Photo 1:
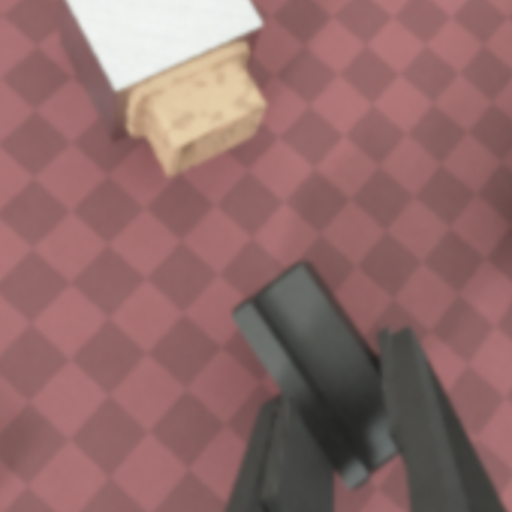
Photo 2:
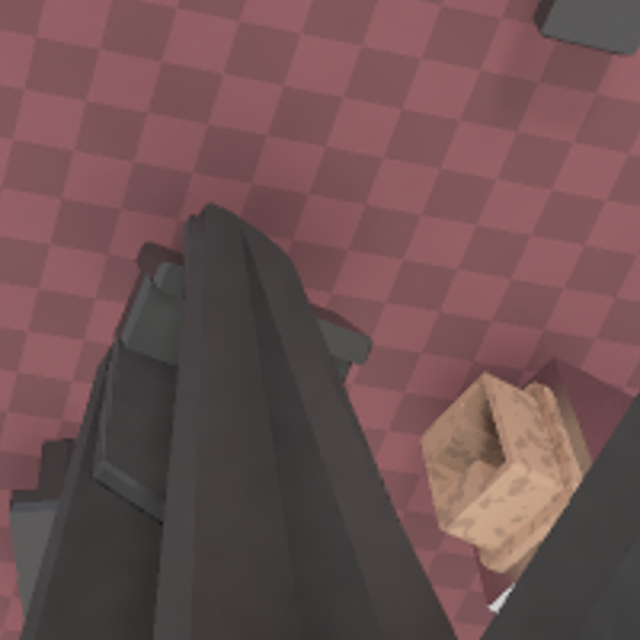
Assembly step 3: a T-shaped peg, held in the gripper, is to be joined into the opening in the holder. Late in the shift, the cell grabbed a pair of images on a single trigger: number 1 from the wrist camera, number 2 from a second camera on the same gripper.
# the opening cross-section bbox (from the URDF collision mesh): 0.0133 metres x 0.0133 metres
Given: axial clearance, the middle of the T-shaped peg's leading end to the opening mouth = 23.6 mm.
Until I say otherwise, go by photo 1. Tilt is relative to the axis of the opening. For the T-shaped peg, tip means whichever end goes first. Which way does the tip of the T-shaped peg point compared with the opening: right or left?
Left

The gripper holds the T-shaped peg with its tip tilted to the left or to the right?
The tip is tilted to the left.

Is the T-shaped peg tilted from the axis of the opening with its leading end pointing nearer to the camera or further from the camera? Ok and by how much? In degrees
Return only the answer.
Nearer, 1.3°

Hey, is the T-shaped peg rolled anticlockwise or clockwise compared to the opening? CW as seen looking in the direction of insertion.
Anticlockwise

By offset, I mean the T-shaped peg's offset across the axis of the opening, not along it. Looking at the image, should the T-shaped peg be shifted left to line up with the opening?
No

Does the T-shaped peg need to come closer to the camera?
No.

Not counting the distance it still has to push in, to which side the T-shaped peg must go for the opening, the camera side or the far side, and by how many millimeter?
To the far side, 1 mm.
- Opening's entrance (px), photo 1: (216, 141)
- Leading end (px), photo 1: (271, 281)
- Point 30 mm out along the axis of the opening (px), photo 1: (309, 308)
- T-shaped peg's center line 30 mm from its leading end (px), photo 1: (388, 450)
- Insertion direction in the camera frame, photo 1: [-0.51, -0.83, 0.24]
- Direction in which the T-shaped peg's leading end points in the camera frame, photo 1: [-0.59, -0.78, 0.19]
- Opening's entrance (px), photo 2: (464, 449)
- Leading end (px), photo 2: (343, 371)
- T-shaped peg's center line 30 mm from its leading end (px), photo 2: (142, 296)
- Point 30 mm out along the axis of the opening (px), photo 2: (290, 366)
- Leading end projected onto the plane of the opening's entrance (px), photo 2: (479, 437)
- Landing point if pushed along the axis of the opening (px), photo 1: (198, 149)

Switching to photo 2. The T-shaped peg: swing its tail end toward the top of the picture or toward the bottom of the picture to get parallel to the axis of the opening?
Up

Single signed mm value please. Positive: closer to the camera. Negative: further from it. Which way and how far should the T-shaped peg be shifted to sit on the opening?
-2

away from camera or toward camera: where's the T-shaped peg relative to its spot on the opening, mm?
toward camera, 2 mm
